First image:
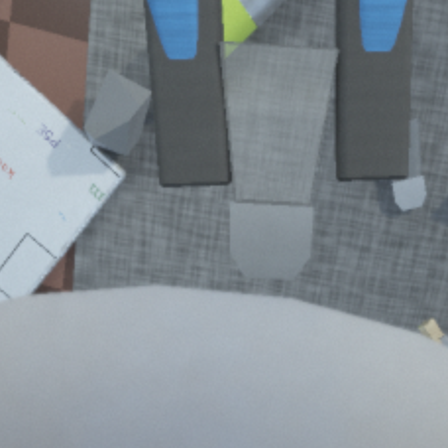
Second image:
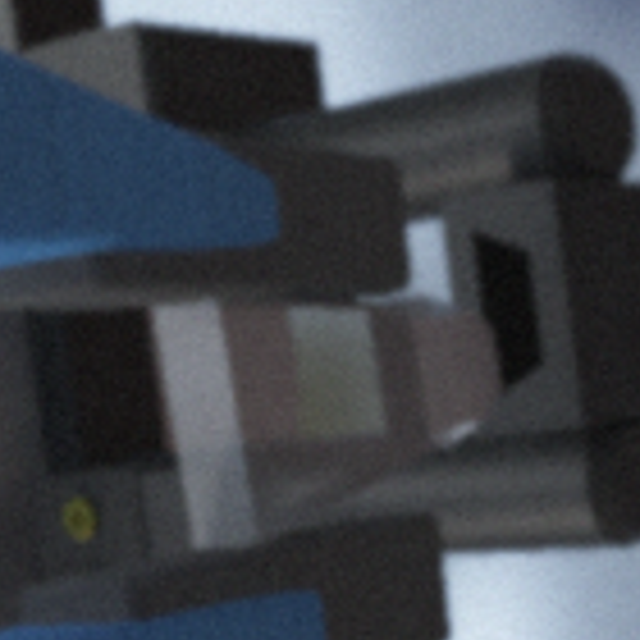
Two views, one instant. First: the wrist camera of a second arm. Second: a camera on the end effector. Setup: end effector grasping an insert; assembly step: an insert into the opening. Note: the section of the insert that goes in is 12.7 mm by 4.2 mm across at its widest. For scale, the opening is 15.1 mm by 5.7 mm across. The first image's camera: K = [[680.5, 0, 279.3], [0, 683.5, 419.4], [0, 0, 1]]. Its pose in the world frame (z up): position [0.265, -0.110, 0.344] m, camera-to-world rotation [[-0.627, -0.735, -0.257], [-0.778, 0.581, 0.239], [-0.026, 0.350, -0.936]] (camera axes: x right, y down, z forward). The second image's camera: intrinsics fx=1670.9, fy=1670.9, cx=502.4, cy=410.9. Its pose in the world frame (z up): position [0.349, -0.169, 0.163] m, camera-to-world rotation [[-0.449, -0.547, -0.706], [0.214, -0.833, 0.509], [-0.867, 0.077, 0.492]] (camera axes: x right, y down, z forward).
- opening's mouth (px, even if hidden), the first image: (245, 313)
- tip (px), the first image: (269, 276)
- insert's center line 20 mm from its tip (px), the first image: (275, 144)
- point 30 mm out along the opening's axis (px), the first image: (243, 113)
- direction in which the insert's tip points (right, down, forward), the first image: [-0.05, 0.90, 0.44]
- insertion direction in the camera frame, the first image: [-0.01, 0.92, 0.38]
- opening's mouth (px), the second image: (509, 311)
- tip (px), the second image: (483, 361)
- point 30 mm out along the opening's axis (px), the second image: (292, 335)
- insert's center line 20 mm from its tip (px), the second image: (329, 397)
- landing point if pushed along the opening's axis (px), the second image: (520, 355)
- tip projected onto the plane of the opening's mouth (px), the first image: (269, 313)
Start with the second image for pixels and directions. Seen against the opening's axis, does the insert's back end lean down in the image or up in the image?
down
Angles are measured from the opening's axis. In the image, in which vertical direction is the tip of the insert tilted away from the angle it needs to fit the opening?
Up
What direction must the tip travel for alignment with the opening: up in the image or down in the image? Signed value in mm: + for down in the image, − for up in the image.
-3.9
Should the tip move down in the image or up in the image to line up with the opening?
up
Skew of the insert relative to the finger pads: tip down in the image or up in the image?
up
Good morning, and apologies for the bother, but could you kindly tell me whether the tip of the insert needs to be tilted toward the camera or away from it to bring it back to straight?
Away
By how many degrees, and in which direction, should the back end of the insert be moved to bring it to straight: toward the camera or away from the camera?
3.3°, toward the camera
